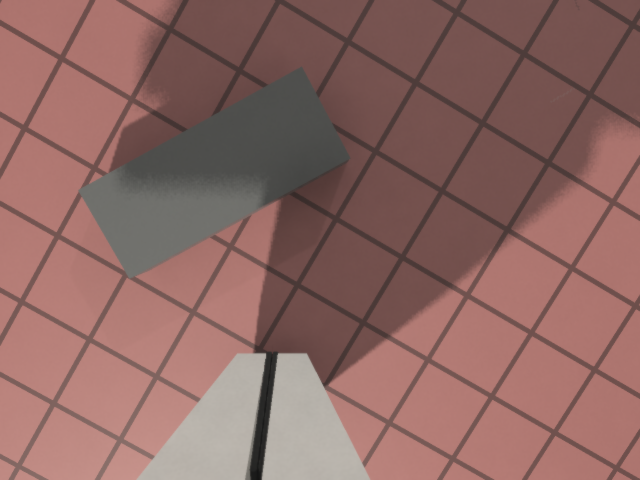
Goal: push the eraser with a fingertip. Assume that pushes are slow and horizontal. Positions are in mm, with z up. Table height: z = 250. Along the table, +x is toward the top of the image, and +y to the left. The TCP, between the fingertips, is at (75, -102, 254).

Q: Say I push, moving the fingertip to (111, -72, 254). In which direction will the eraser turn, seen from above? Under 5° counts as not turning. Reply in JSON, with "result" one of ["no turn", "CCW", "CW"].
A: {"result": "CW"}
